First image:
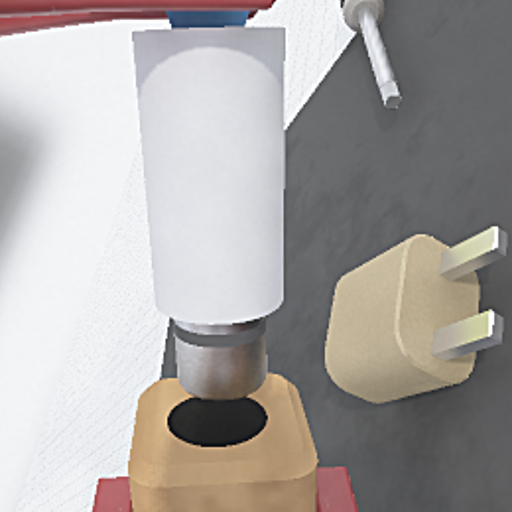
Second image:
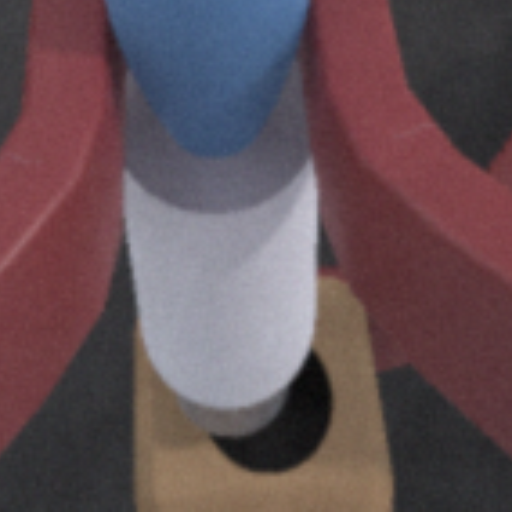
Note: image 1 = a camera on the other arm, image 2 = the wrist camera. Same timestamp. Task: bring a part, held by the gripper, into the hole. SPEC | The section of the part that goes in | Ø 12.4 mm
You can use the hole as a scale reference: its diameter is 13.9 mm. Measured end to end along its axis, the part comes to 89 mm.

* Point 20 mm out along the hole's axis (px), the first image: (211, 281)
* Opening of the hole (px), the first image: (217, 417)
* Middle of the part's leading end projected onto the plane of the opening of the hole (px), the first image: (223, 404)
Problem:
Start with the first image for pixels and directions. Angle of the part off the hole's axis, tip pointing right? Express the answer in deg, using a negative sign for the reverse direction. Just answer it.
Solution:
0
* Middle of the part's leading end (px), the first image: (222, 378)
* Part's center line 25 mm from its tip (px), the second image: (223, 239)
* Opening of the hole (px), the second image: (266, 397)
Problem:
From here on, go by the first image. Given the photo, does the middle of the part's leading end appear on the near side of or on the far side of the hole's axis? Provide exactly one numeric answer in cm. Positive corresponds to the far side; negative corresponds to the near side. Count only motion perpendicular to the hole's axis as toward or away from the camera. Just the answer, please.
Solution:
0.36
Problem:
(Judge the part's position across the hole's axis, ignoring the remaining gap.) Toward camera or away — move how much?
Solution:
3.6 mm toward the camera.
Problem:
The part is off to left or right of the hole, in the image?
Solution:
Right
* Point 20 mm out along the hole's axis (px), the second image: (264, 298)
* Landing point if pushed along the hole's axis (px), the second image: (232, 389)
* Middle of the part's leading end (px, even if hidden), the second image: (231, 370)
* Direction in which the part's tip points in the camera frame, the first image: [0.02, 0.91, 0.42]
